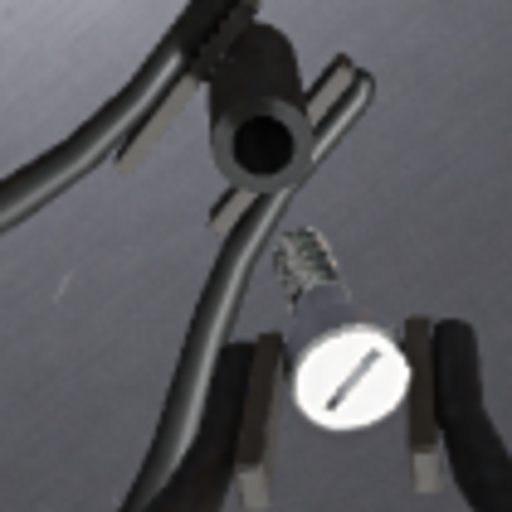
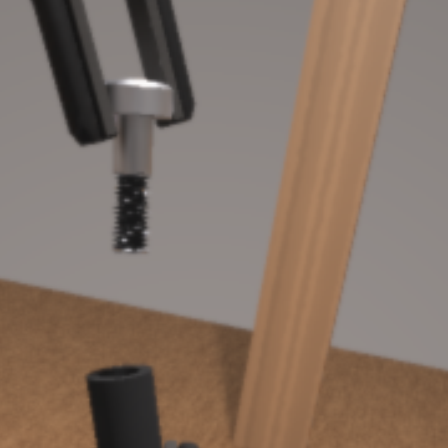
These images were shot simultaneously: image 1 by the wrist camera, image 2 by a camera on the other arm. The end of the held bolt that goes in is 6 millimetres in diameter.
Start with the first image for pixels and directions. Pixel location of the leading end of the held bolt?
(299, 252)
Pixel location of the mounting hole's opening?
(263, 146)
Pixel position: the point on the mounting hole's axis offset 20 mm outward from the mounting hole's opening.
(273, 221)
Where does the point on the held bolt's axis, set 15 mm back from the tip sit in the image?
(332, 330)
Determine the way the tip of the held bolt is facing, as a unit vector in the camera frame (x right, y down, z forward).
[-0.28, -0.60, 0.75]
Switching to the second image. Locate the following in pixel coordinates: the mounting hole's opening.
(119, 372)
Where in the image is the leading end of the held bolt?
(130, 252)
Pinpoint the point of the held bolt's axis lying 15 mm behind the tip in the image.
(132, 147)
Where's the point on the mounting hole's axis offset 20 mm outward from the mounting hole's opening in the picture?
(101, 247)
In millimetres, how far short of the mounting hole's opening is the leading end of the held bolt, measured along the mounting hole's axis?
19 mm
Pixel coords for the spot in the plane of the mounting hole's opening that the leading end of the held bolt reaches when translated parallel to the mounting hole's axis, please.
(145, 371)
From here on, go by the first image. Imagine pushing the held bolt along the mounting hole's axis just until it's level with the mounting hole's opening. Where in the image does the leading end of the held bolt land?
(287, 179)
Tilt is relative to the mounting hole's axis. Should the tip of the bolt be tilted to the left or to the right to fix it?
The tip should be tilted to the right.
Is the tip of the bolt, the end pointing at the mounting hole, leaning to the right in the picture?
No
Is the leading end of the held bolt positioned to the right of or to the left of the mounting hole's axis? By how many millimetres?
2 mm right
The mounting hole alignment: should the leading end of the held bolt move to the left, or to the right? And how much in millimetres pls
2 mm left
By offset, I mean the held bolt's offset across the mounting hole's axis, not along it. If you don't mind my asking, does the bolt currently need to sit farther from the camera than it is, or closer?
closer
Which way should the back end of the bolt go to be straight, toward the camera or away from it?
Toward the camera, by 6.0°.
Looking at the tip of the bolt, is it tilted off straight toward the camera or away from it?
Toward
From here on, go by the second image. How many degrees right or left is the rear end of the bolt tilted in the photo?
9.1° right.
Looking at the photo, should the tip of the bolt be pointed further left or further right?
It should be pointed further right.
